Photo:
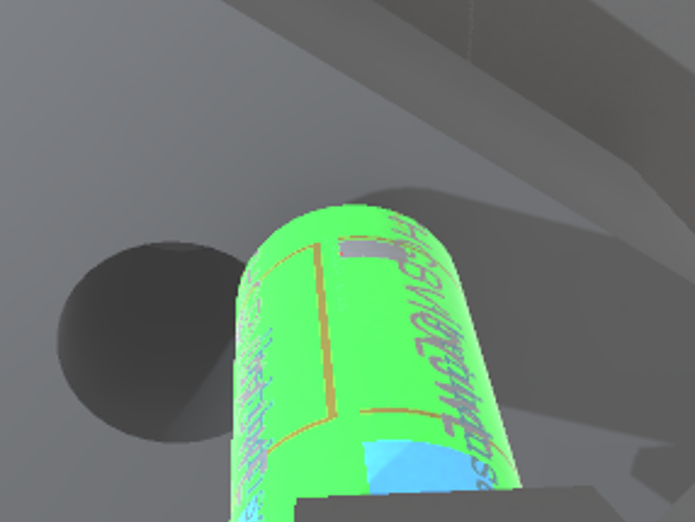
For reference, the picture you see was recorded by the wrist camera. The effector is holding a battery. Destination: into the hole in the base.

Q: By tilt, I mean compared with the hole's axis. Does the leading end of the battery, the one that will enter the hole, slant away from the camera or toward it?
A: toward

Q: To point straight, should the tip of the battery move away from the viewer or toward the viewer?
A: away

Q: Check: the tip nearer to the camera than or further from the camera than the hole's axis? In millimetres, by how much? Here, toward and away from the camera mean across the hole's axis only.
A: Nearer, 6 mm

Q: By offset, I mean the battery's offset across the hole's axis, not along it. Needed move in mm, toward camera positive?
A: -6 mm
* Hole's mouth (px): (175, 349)
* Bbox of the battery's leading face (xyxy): [237, 204, 459, 396]
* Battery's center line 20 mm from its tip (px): (365, 439)
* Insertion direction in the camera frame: [-0.09, -0.62, 0.78]
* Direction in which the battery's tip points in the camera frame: [-0.03, -0.65, 0.76]
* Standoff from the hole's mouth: 6 mm
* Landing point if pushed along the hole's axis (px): (340, 277)
